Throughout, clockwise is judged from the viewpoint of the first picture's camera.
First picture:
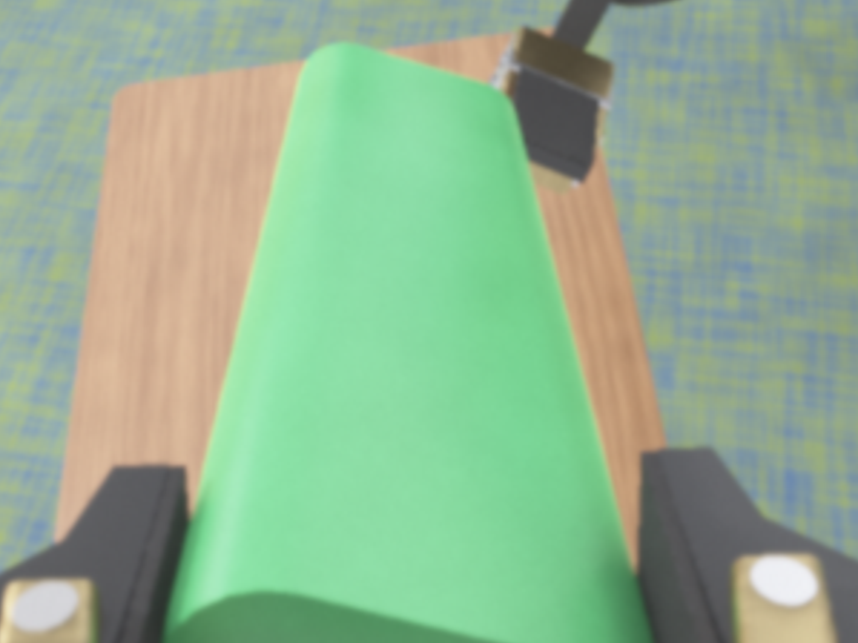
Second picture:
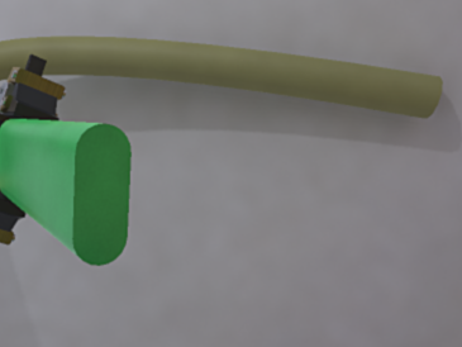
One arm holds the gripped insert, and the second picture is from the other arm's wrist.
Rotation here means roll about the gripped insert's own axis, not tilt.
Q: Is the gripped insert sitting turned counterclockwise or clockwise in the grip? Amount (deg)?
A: 18.6 degrees clockwise
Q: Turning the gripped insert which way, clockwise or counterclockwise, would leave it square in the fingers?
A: counterclockwise
